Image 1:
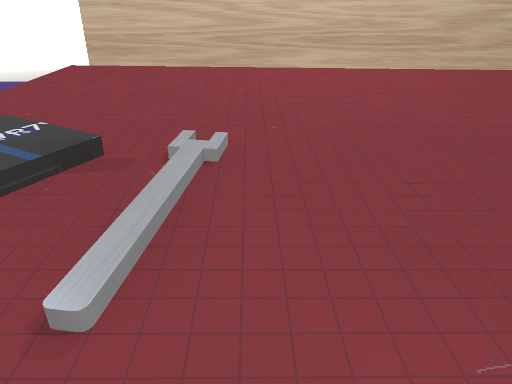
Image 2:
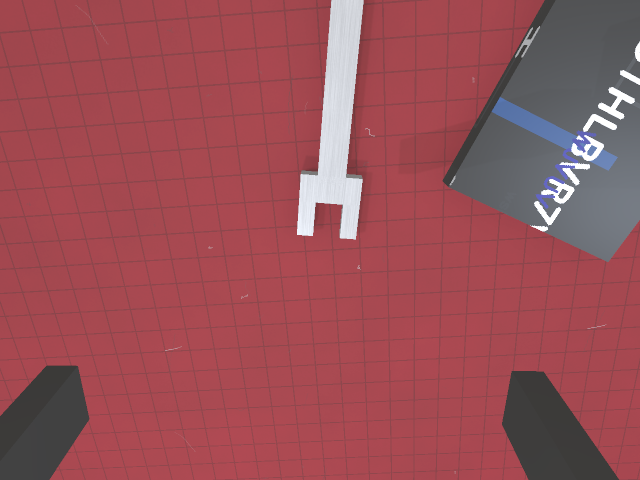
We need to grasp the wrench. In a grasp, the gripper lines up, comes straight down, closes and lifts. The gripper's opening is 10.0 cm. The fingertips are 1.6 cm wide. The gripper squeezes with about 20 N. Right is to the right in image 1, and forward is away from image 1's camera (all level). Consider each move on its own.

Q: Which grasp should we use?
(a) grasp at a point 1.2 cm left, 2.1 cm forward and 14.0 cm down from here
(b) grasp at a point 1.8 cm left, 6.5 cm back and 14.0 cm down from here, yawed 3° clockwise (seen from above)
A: (b)
